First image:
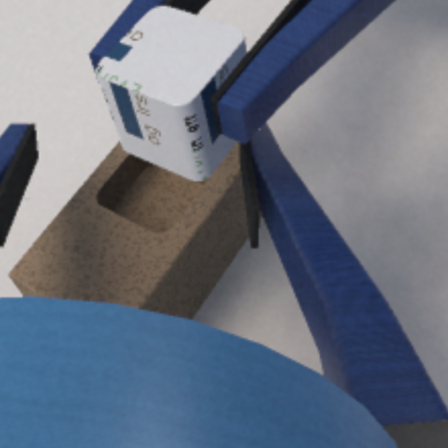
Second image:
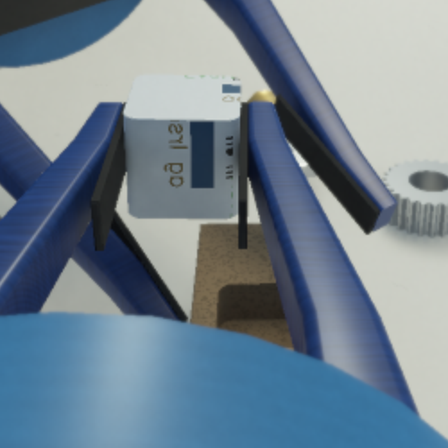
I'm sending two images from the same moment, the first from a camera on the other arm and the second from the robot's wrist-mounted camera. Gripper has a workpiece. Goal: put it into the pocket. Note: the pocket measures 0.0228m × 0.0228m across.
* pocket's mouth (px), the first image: (153, 184)
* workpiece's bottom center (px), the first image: (188, 128)
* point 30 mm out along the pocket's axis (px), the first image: (126, 102)
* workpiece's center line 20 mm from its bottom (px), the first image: (170, 57)
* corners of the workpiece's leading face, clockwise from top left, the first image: (175, 78), (261, 110), (204, 186), (116, 147)
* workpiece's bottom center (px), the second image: (186, 191)
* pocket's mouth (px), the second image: (268, 314)
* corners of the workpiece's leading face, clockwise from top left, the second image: (139, 165), (240, 167), (238, 219), (126, 219)
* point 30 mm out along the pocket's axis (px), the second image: (269, 196)
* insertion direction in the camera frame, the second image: [-0.03, 0.90, 0.43]
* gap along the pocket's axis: 31 mm
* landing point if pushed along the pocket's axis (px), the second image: (191, 313)
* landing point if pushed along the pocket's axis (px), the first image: (208, 213)
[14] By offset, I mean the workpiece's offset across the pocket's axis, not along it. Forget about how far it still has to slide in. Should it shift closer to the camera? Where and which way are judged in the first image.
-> No
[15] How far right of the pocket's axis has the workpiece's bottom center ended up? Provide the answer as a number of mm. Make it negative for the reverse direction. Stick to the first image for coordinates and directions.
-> 11
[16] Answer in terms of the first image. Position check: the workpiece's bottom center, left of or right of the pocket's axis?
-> right
